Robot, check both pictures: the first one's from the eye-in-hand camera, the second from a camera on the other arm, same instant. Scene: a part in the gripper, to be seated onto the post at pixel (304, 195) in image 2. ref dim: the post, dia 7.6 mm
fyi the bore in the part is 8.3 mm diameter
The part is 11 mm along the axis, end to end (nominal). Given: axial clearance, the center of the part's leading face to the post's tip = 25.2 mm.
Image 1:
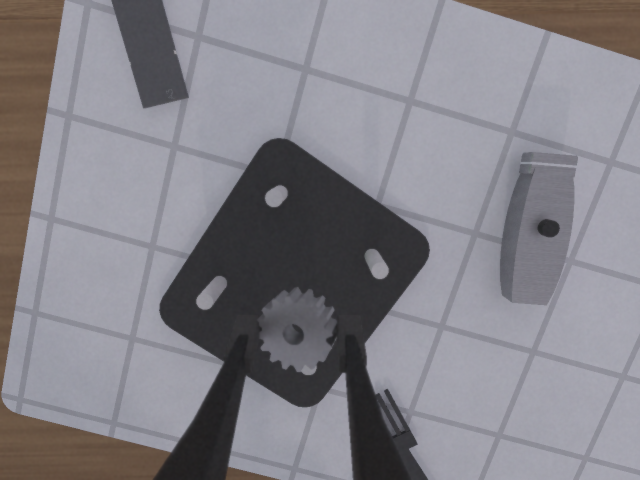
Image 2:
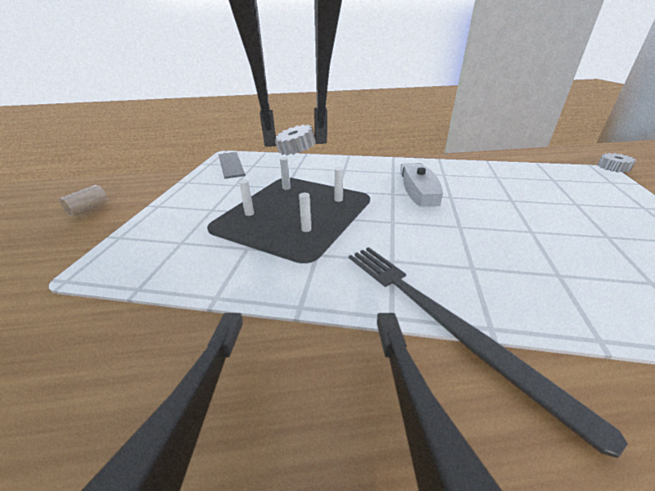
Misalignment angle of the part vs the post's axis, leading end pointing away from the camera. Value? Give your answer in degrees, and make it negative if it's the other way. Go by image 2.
+1
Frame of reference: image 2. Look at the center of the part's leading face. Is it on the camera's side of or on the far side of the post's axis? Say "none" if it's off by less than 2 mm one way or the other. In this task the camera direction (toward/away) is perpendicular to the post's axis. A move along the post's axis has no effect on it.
Far side
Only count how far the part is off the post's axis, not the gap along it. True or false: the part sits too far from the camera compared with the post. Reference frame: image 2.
True
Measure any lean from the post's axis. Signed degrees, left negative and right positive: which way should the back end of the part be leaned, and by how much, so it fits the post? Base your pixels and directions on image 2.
+14°
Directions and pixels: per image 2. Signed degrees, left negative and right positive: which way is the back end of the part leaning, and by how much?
-14°
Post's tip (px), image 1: [308, 367]
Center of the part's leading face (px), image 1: [301, 323]
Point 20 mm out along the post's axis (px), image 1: [307, 390]
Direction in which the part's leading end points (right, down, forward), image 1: [0.25, -0.20, 0.95]
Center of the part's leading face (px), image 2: [297, 146]
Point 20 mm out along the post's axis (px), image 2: [302, 168]
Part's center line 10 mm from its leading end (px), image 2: [293, 133]
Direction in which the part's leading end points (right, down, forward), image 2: [0.26, 0.75, 0.61]
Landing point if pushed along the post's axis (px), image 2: [299, 177]
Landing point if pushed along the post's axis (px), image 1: [303, 302]
